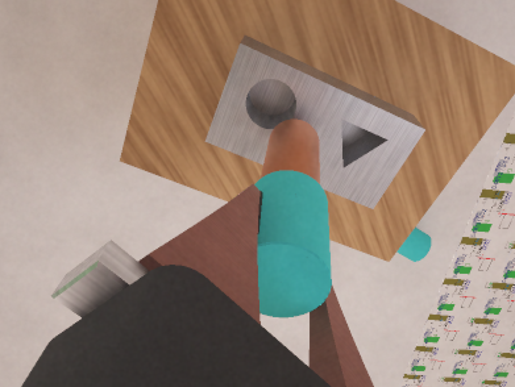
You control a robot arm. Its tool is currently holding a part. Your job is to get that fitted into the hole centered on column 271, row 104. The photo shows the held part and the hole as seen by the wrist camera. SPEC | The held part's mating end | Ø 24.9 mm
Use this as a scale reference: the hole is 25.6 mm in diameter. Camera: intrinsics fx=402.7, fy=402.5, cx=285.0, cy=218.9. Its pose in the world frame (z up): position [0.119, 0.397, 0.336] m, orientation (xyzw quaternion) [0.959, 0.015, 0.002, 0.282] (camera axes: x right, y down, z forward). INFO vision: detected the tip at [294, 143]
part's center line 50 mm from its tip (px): [288, 195]
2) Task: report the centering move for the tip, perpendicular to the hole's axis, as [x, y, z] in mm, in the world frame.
[-12.0, 14.5, 0.0]
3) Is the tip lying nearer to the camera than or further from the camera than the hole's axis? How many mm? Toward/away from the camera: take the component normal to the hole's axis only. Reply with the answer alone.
further, 14.4 mm
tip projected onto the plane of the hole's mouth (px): [293, 133]
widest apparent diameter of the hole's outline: 51 px
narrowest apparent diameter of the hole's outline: 50 px
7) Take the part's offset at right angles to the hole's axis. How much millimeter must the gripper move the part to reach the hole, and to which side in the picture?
12.1 mm to the left
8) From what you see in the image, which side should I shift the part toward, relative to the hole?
The left
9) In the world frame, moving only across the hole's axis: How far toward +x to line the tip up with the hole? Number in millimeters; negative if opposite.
-12.0
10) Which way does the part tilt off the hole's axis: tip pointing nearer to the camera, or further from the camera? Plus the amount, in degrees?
nearer, 2 deg
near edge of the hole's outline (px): [271, 78]
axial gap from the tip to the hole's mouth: 14.0 mm
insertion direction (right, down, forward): [0.00, -0.54, 0.84]
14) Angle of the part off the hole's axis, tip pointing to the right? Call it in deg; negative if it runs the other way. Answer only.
+3
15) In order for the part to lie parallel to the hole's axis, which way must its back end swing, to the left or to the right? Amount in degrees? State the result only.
right, 3 deg
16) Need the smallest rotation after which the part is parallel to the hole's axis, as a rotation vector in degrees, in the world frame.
[-2, 3, 0]
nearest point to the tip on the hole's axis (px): [270, 113]
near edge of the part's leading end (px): [295, 119]
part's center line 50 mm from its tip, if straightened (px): [295, 192]
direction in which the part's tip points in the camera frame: [0.06, -0.57, 0.82]
